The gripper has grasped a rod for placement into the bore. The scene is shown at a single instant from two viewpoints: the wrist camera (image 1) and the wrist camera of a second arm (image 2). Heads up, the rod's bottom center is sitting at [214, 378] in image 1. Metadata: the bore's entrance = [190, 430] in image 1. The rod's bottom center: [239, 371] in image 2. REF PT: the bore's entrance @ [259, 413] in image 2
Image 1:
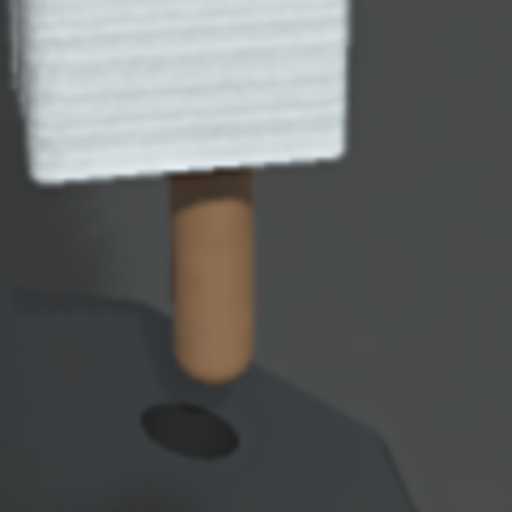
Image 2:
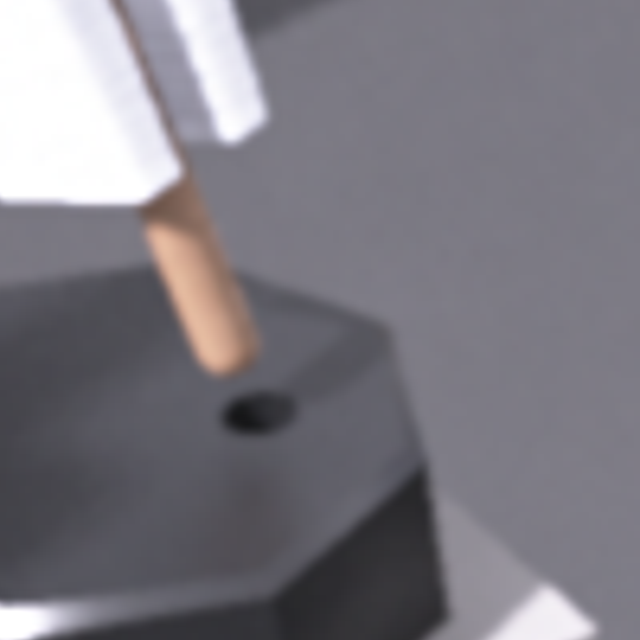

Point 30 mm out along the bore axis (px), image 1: [312, 10]
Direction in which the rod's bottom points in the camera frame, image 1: [0.03, 0.84, 0.54]
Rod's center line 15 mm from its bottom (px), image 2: [169, 201]
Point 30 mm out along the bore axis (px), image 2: [192, 83]
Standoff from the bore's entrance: 5.0 mm
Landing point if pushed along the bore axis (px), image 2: [249, 422]
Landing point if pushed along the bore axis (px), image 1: [195, 442]
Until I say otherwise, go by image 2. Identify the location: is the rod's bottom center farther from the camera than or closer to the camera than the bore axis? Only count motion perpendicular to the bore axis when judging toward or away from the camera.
Closer
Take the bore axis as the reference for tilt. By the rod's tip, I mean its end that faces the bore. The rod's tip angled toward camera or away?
toward
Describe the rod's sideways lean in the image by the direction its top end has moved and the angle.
Left, 10°
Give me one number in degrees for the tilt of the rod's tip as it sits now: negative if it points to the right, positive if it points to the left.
-10°
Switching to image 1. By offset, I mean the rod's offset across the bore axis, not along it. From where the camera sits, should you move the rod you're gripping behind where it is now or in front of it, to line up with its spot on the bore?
Behind
